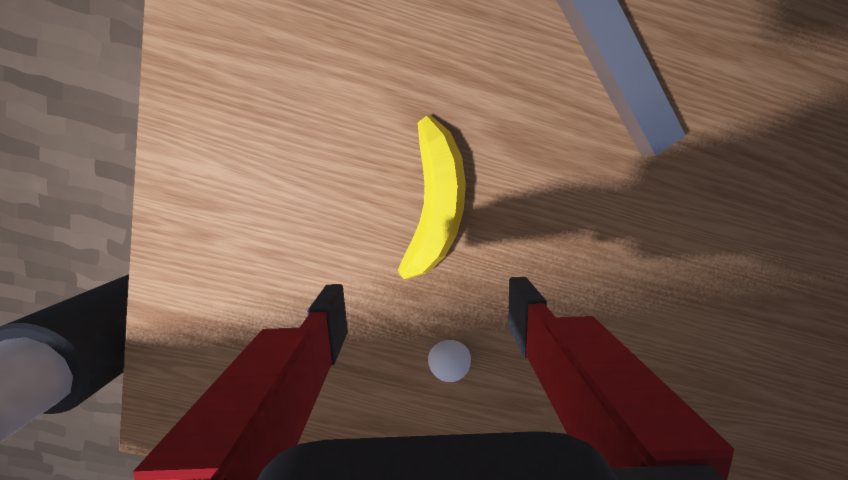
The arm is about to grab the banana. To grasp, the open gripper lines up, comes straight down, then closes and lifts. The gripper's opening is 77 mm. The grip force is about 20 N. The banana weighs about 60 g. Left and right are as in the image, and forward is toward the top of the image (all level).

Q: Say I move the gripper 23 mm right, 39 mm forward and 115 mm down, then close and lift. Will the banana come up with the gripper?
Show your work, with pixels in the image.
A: Open fingertips: (404, 196) and (502, 192)
Their height above the table: 7 mm
Way in: clear.
The fingers overlap it by 20 mm from their tips.
Width at the pads: 31 mm
Once gripped, the pads press on it about 5° from head-on.
Weight: about 60 g
Center of mass: (436, 206), 10 mm horizontally from the middle of where it's gripped
The pads can hold that.
Answer: Yes
